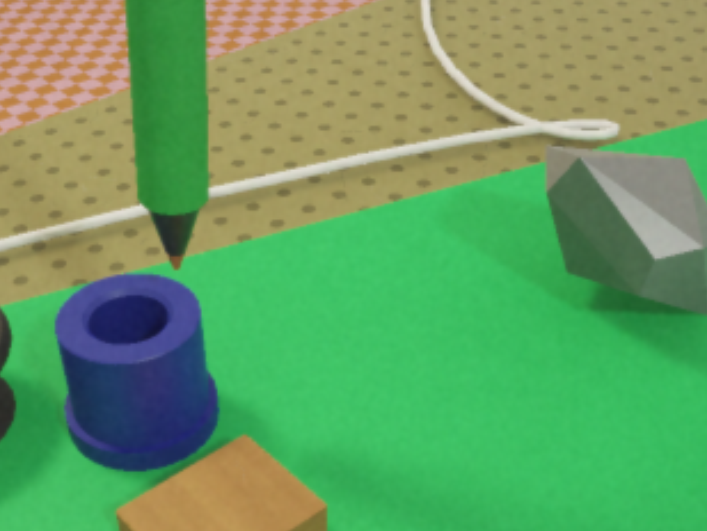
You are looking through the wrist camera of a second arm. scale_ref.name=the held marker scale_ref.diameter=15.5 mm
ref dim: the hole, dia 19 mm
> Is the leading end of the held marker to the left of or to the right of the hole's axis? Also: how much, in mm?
12.6 mm right
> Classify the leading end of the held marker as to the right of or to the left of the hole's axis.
Right
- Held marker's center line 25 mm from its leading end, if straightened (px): (165, 172)
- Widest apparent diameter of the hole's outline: 81 px
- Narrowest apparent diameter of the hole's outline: 49 px
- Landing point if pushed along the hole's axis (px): (181, 309)
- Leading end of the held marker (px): (176, 268)
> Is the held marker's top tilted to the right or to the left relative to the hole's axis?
Right
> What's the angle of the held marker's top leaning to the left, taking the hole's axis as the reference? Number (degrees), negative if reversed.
-4
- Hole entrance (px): (127, 315)
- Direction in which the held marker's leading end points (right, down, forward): [-0.02, 0.77, 0.64]
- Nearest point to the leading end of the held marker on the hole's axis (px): (121, 273)
